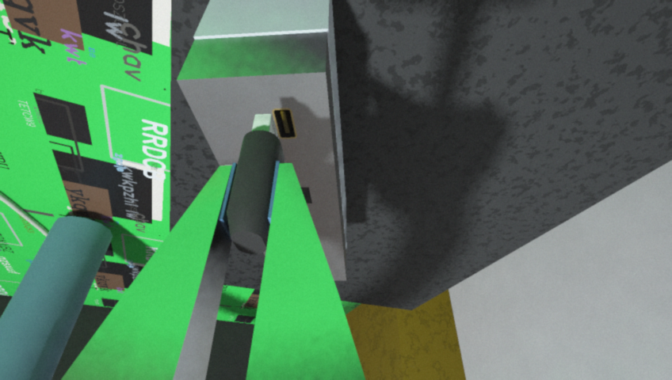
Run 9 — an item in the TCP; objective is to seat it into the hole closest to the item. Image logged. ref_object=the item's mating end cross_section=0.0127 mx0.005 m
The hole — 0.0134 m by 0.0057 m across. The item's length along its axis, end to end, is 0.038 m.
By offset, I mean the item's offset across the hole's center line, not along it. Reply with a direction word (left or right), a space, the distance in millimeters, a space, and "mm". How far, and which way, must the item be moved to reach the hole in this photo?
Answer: right 5 mm

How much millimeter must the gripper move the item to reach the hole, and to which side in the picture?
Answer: 5 mm to the right

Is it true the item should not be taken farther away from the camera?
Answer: No

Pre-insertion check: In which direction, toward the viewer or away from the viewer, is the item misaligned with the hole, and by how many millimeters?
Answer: Toward the viewer, 12 mm
